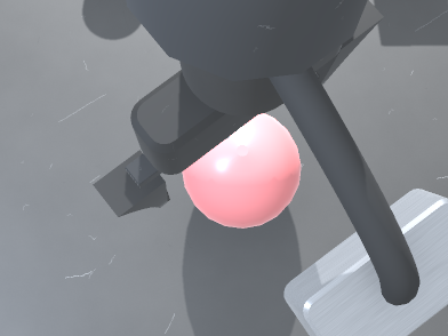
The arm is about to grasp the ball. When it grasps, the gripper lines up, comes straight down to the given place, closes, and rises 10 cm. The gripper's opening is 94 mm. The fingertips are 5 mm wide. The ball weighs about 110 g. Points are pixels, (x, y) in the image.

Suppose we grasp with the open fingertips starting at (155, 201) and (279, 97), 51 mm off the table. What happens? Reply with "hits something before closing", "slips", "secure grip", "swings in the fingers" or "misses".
slips
